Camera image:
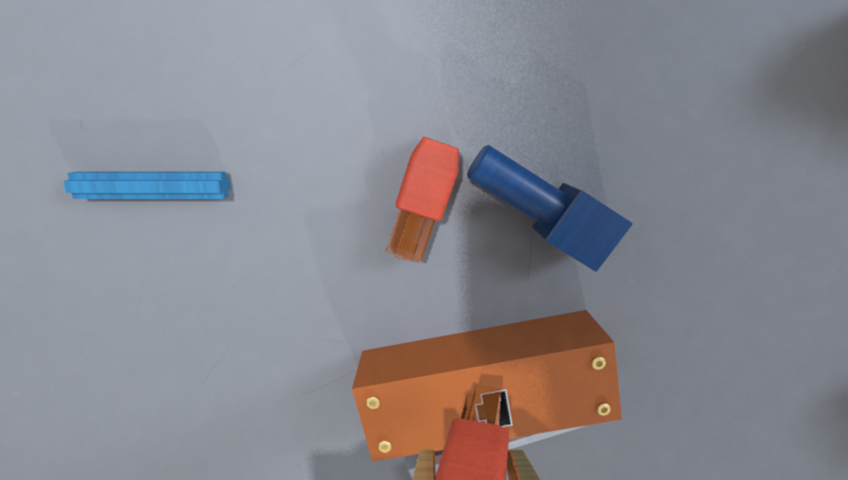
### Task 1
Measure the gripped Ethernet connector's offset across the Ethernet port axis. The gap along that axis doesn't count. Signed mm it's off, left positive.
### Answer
2.1 mm
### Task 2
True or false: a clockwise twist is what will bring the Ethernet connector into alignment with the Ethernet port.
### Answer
False
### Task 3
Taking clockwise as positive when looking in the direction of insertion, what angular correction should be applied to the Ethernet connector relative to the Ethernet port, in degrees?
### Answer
-11°
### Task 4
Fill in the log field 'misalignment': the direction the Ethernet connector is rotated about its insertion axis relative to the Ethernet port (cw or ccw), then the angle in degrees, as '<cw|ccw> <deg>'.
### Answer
cw 11
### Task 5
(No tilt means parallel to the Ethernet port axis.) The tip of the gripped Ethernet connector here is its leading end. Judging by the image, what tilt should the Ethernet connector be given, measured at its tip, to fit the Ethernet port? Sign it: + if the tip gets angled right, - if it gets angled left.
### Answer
-16°
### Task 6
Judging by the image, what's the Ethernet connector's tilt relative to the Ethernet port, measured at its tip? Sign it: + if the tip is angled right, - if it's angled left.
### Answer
16°
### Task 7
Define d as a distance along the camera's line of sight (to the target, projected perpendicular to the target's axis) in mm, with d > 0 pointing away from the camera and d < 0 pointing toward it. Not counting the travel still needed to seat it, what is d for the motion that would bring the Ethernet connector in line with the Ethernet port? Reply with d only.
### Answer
13.8
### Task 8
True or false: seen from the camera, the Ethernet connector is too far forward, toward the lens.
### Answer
True
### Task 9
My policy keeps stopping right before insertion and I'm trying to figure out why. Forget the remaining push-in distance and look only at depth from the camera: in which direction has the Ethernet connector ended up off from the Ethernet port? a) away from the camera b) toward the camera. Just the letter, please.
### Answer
b
